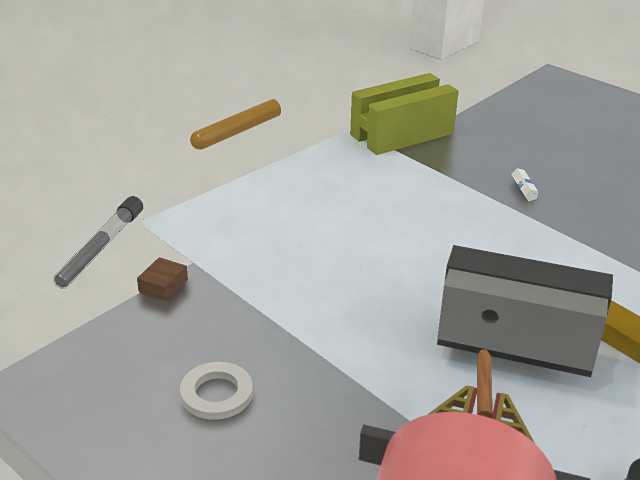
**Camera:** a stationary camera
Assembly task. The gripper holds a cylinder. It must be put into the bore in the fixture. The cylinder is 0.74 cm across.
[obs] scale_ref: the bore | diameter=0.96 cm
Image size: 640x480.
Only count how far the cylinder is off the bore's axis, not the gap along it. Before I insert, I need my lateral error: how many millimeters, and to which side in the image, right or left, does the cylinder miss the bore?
1 mm, right

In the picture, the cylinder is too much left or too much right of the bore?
Too much right

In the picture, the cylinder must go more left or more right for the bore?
More left

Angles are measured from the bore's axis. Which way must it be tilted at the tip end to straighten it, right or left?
right

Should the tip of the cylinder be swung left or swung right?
It should be swung right.

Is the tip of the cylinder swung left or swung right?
It's swung left.
